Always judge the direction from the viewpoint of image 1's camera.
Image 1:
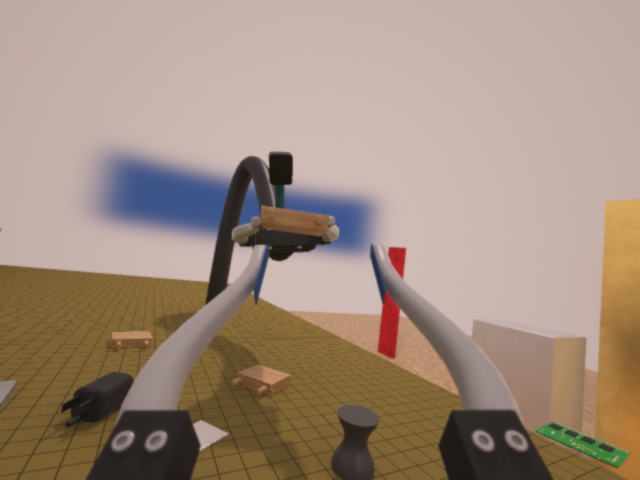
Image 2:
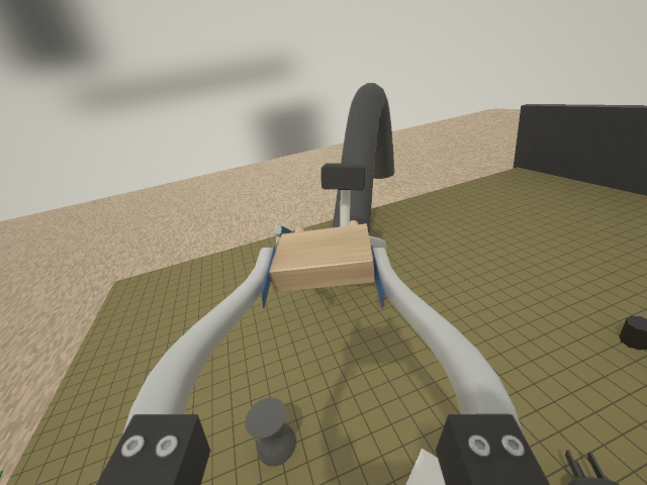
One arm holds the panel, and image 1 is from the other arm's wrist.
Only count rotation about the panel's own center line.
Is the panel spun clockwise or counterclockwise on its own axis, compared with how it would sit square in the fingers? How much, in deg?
Clockwise, 9°

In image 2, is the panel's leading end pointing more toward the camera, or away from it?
Away
